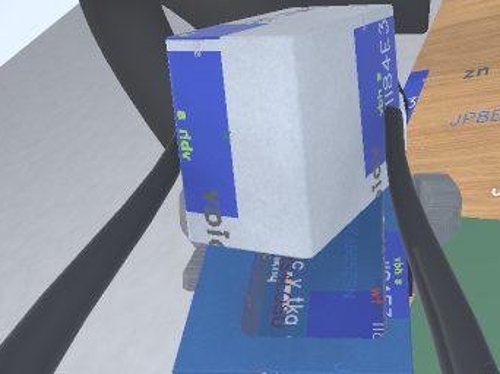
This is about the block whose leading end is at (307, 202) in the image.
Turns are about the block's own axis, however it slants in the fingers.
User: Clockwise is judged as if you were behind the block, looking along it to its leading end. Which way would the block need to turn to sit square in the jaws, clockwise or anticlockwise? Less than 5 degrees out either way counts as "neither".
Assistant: anticlockwise
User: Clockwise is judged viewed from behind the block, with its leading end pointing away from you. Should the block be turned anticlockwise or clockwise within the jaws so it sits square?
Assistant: anticlockwise
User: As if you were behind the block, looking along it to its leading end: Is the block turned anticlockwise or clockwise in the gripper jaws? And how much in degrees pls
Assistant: clockwise, 25.5 degrees
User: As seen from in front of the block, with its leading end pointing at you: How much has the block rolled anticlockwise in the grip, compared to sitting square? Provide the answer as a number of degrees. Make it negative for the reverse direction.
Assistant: 25.5
